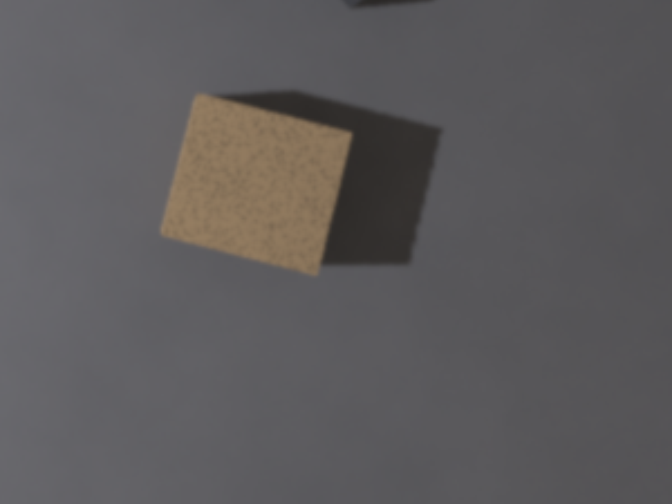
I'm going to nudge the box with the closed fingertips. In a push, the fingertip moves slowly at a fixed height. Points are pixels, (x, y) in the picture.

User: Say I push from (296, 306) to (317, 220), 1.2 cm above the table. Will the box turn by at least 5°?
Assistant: Yes.
